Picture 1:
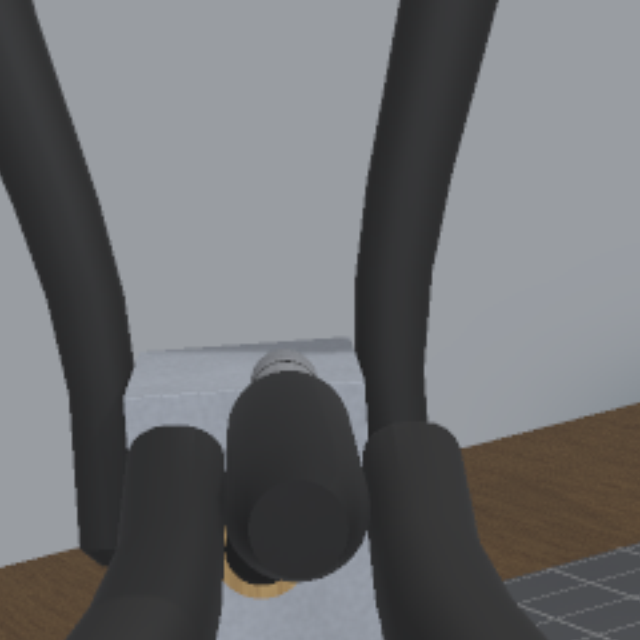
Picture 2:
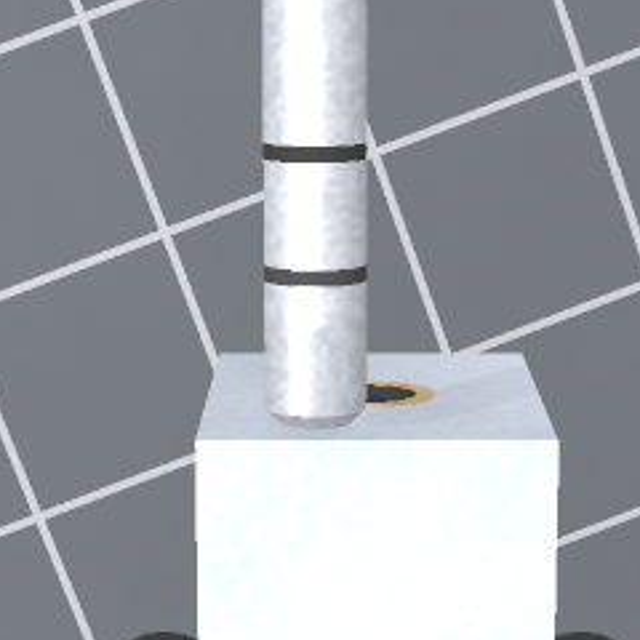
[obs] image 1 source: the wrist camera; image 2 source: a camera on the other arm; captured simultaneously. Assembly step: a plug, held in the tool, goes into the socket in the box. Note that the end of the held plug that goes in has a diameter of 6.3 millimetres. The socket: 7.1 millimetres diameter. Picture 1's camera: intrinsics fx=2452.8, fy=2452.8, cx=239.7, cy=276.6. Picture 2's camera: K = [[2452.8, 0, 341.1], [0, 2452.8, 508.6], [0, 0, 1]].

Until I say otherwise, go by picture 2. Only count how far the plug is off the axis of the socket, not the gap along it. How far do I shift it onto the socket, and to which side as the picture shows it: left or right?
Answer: 3.3 mm to the right
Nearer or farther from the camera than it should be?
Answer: nearer
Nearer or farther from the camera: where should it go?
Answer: farther
